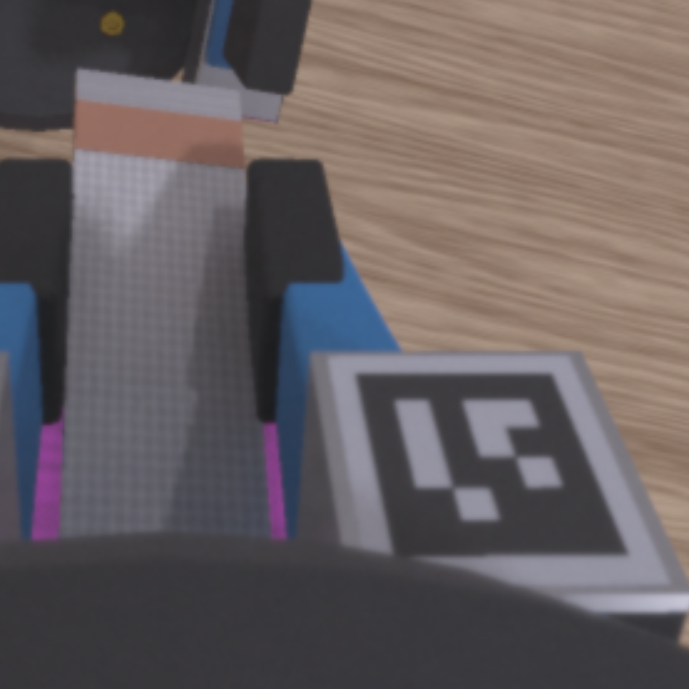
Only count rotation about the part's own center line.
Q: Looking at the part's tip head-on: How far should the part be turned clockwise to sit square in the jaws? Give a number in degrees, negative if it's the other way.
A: 16
